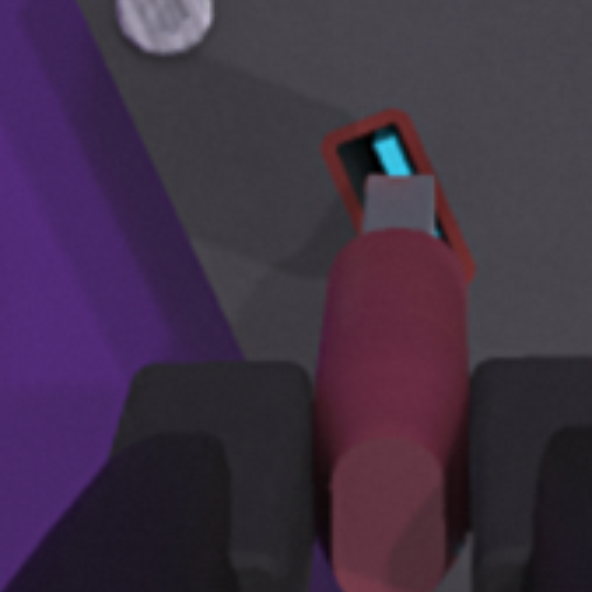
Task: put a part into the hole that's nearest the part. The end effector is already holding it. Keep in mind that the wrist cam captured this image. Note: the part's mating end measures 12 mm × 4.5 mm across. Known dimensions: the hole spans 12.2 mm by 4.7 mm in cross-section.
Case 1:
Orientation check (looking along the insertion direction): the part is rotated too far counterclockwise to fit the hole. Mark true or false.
False
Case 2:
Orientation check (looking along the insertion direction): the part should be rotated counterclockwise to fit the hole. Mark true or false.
True
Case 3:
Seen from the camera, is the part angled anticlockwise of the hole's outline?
No
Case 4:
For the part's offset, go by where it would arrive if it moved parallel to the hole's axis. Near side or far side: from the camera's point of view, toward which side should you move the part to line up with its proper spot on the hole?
Near side
